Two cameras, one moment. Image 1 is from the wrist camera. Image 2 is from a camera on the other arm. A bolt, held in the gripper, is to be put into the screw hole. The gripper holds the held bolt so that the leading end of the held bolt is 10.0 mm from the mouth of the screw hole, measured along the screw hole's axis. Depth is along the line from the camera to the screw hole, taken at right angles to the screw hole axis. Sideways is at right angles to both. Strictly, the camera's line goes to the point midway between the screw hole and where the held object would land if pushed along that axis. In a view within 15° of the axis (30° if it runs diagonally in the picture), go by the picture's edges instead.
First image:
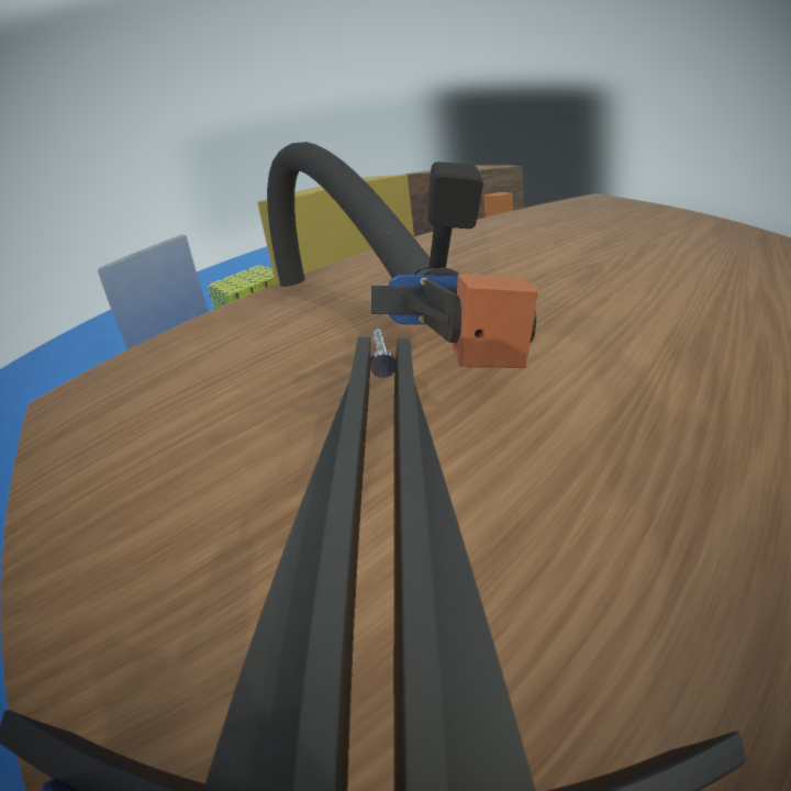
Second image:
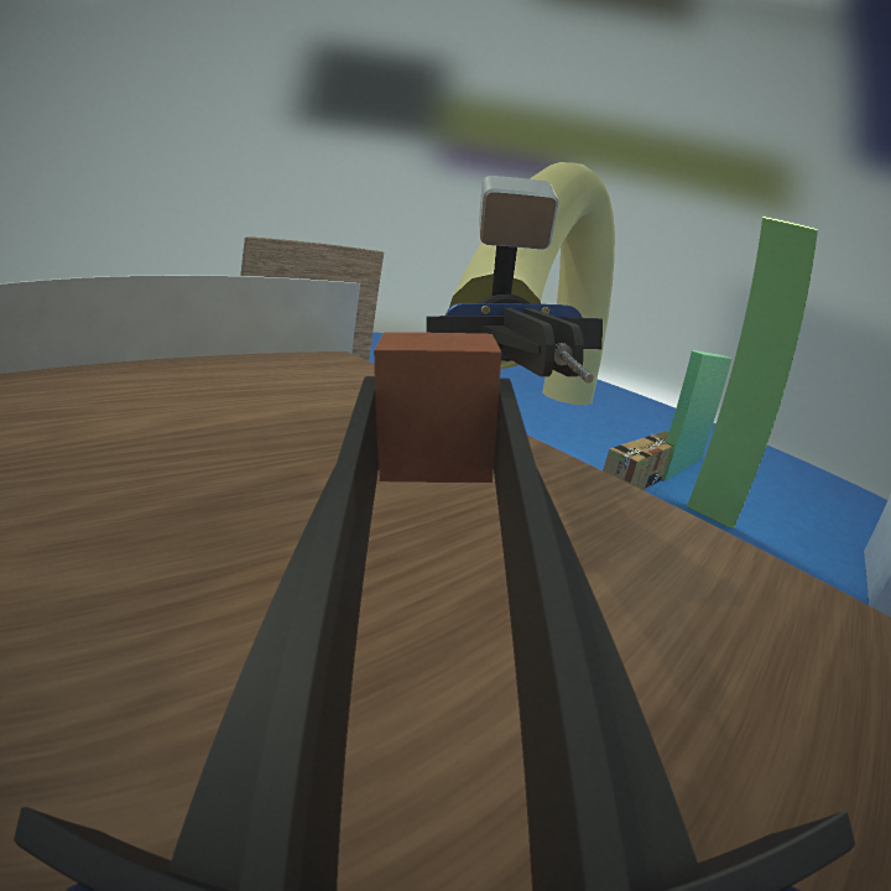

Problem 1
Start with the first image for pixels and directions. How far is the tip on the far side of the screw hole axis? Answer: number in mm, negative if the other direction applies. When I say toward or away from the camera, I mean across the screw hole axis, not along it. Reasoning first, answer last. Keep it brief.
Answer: The first image: tip at (377,333), screw hole at (479,333)
The second image: tip at (589,378), screw hole at (465,399)
Let g be the gap along the axis, d the offset away from the first image's camera, and s the offset to the right in the first image
s ≈ -33.4 mm
In the first image it looks -16.9 mm out along the axis: 0.42 g + 0.87 d + 0.25 s = -16.9
In the second image it looks 0.8 mm out along the axis: 0.35 g - 0.82 d + 0.44 s = 0.8
Solving: g = 10.0 mm, d = -14.6 mm
So: -14.6
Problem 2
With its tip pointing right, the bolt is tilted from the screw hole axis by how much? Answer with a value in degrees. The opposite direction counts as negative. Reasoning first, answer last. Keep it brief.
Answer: Tip at (377,333)
20 mm back along its center line: (381,357)
If it were straight, that would be at (376,358)
The difference has a component of 5.4 px right
At about 3.53 px/mm, that's 5.4 / 3.53 = 1.5 mm
Its rear end leans asin(1.5 / 20) = 4° that way, so its tip points left
So: -4
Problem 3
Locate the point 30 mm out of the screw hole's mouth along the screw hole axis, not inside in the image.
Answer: (500,371)
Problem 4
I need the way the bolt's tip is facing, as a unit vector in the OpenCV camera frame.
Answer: [-0.10, -0.45, 0.89]
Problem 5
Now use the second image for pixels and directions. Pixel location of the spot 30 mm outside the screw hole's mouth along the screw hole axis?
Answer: (460,366)
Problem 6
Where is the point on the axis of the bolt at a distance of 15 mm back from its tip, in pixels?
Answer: (571,362)
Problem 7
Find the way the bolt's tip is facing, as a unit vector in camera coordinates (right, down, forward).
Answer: [0.09, 0.44, -0.90]
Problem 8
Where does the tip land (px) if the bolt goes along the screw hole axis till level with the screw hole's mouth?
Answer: (600,390)
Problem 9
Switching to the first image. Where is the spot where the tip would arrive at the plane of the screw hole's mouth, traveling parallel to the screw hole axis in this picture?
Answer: (378,322)
